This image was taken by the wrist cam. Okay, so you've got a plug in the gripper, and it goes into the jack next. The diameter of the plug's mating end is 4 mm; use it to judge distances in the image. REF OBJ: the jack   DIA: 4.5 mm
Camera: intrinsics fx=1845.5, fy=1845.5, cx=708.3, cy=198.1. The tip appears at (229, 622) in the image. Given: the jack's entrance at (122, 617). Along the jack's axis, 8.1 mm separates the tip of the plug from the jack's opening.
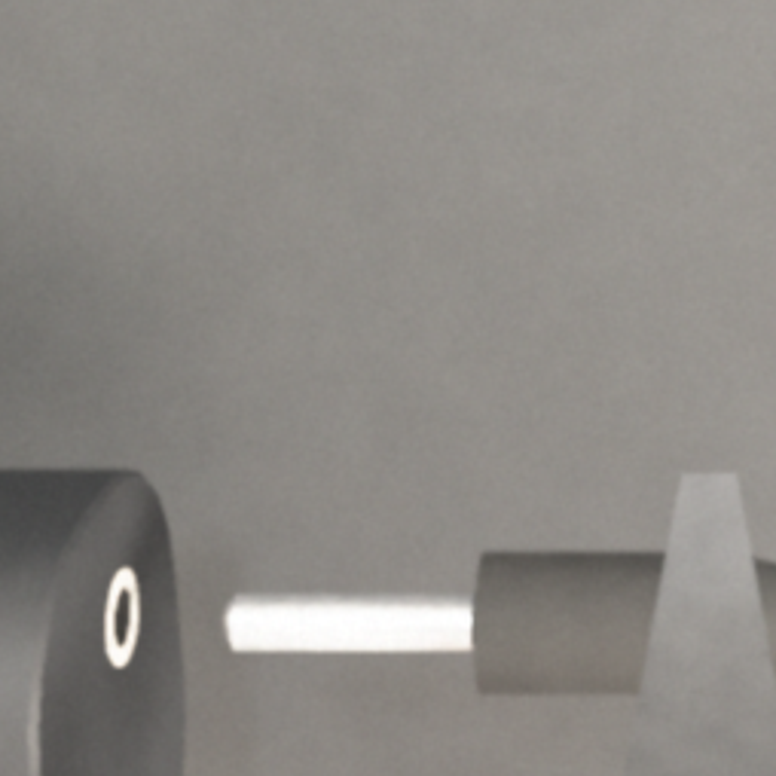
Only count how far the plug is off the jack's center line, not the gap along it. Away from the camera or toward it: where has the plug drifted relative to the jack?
Toward it

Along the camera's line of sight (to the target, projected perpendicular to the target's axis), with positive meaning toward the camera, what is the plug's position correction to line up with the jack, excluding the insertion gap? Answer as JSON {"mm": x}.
{"mm": -1.5}

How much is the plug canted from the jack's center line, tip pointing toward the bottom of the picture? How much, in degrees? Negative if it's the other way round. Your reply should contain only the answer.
0

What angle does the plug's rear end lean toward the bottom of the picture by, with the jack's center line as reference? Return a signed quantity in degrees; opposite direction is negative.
0

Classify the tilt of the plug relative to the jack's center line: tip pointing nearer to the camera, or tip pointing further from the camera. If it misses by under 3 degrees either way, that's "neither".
neither
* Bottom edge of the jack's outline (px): (119, 649)
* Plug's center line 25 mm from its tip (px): (581, 622)
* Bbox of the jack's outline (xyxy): [112, 585, 131, 648]
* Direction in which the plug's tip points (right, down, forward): [-1.00, 0.00, 0.00]
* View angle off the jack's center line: 73 degrees
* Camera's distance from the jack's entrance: 14.3 cm
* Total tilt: 0 degrees
